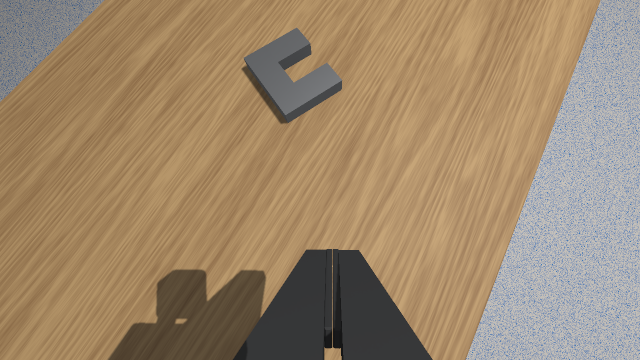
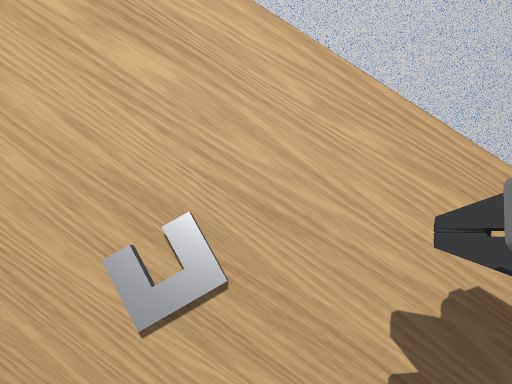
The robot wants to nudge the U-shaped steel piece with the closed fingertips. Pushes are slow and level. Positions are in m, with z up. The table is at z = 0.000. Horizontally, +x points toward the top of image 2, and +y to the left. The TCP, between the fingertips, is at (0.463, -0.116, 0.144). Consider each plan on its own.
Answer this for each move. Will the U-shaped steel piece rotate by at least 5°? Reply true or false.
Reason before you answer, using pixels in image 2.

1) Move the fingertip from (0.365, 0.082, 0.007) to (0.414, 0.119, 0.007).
Center of mass: (168, 274)
Path: (168, 349) to (129, 294)
Looking along the push, its line passes 0.039 m left of the center of mass.
Pushing on the left turns it clockwise.
Answer: true

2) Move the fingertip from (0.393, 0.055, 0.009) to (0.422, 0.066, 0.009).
Center of mass: (168, 274)
Path: (198, 318) to (186, 286)
Looking along the push, its line passes 0.013 m right of the center of mass.
Pushing on the right turns it counterclockwise.
Answer: true
